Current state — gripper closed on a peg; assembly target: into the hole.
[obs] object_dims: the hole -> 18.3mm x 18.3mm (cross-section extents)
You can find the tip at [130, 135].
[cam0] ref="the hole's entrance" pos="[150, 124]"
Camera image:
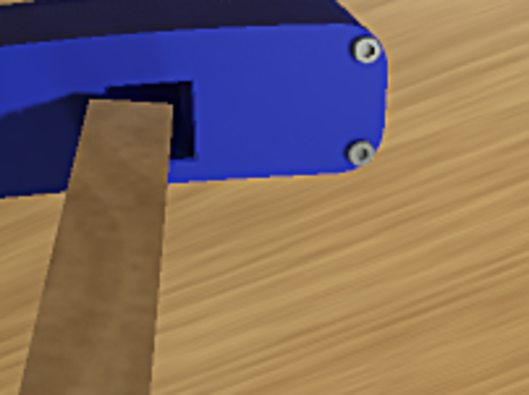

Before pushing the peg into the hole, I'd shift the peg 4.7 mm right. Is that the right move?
No. Swing the peg's tail end 8 degrees right and 6 degrees closer to the camera, pivoting on its tip. Roll it 6 degrees counterclockwise, as seen from its tail end. Then make that move, and guide it straight in.
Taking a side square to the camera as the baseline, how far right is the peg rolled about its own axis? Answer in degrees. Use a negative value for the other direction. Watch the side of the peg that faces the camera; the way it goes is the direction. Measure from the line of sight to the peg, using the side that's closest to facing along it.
-5
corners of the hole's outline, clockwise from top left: [104, 88], [191, 81], [194, 159], [112, 165]
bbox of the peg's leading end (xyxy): [91, 99, 170, 170]
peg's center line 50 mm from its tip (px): [106, 290]
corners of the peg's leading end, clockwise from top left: [92, 99], [170, 105], [166, 170], [91, 165]
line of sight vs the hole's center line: 23 degrees
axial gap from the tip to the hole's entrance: 4.7 mm
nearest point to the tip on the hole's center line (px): [152, 132]
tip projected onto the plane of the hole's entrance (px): [129, 127]
